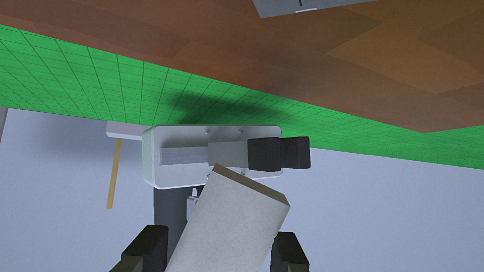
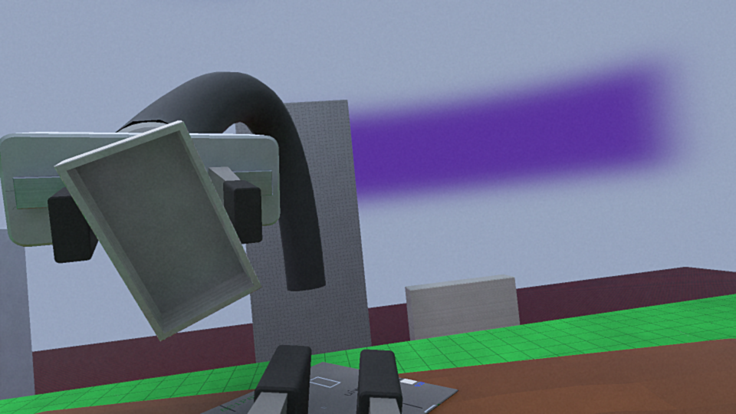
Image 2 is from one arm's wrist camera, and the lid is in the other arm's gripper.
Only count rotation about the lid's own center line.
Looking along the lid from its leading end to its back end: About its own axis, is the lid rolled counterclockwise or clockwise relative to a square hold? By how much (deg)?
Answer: counterclockwise, 21°
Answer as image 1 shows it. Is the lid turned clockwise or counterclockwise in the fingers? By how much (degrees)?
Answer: clockwise, 21°
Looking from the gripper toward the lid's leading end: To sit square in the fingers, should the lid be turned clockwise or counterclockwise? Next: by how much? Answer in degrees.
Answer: counterclockwise, 21°
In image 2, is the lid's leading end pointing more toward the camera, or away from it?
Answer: toward
